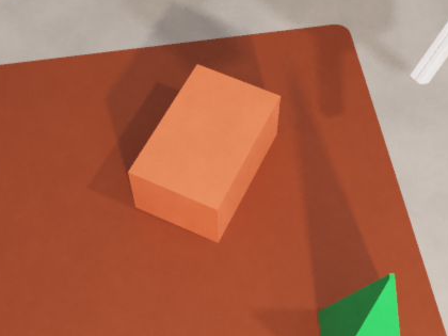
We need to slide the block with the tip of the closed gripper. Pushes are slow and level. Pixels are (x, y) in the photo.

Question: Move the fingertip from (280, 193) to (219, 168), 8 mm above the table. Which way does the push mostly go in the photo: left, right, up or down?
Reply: left

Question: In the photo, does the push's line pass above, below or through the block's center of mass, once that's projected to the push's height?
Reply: Through it

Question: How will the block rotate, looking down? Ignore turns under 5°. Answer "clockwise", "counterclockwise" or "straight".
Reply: straight
